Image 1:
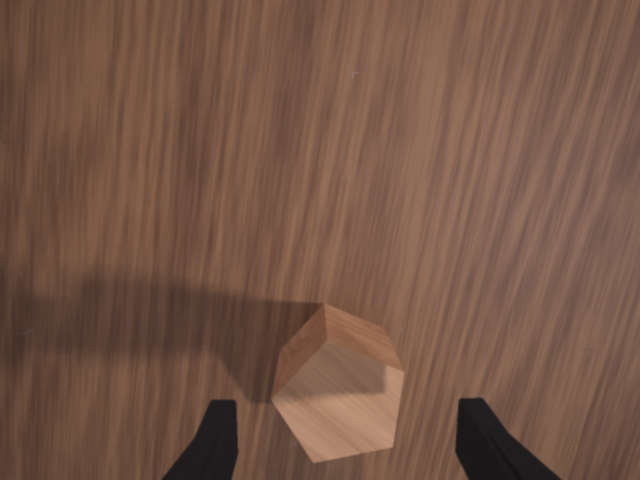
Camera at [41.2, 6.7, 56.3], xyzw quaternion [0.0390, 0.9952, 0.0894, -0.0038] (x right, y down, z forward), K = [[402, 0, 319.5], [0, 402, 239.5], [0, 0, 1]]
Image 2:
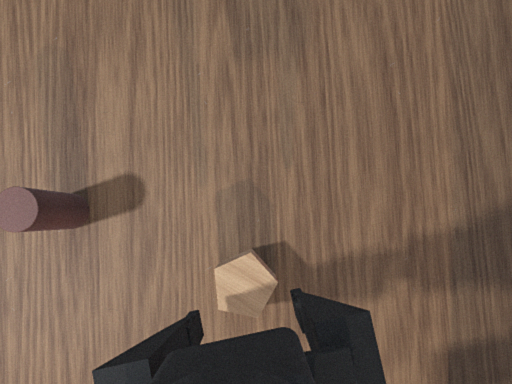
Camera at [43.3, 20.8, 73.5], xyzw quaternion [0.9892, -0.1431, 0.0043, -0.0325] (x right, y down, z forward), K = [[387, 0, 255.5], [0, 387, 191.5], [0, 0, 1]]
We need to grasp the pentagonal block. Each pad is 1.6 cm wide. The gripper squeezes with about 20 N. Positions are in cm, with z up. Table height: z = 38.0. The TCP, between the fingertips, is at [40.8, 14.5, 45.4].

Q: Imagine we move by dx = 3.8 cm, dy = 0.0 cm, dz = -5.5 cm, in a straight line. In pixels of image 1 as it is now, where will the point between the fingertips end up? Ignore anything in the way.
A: [250, 353]

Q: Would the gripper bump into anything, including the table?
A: Yes

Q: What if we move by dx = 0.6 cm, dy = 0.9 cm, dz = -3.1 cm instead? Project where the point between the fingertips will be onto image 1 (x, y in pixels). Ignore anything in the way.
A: [327, 397]

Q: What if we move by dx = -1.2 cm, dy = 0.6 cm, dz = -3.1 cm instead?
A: [373, 385]

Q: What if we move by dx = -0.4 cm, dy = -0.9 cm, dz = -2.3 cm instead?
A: [351, 362]

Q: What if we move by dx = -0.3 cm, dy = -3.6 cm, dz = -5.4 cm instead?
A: [337, 266]

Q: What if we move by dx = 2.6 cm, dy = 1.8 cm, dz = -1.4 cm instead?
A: [271, 455]
